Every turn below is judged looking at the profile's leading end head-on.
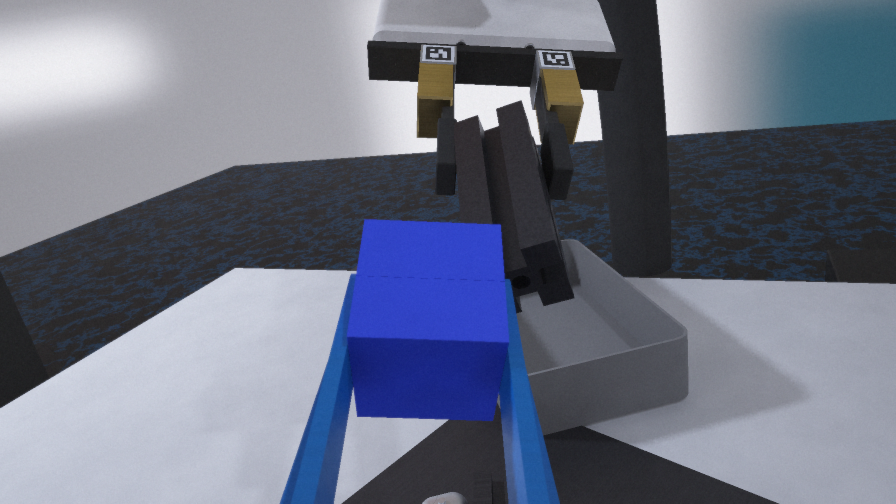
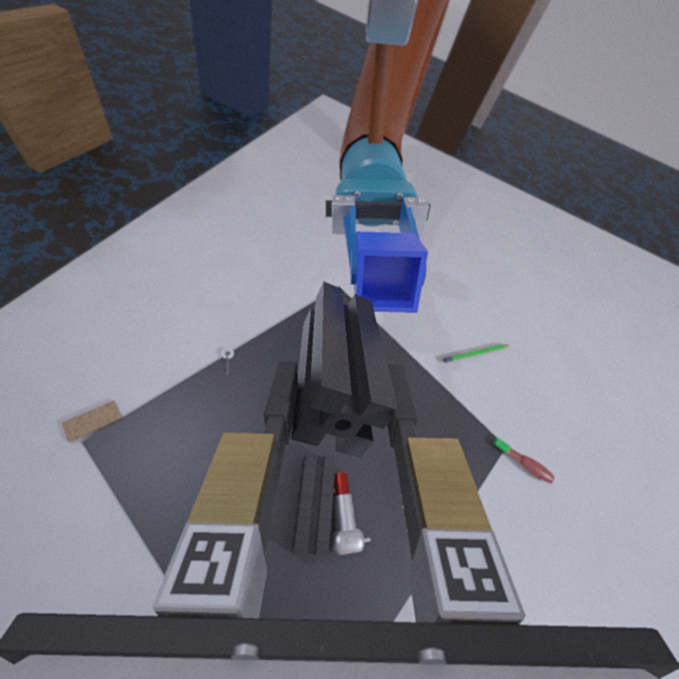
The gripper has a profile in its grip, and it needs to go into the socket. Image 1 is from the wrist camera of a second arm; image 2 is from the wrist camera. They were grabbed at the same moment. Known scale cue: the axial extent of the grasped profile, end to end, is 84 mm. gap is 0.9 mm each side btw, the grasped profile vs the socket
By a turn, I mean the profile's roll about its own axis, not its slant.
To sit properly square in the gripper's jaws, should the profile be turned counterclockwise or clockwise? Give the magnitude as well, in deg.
Clockwise, 23°

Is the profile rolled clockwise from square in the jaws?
No
